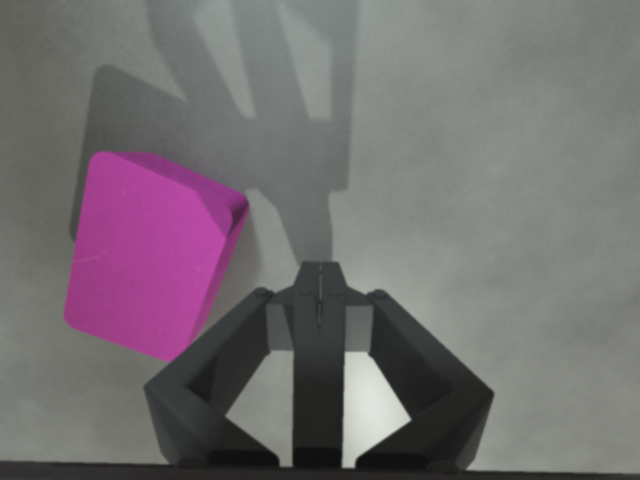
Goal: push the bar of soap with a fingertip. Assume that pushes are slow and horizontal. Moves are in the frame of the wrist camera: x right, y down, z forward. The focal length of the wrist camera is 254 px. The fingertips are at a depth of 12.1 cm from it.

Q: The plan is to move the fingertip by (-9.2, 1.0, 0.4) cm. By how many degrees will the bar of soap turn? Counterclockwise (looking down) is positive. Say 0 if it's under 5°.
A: -40

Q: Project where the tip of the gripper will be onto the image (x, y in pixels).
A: (133, 298)
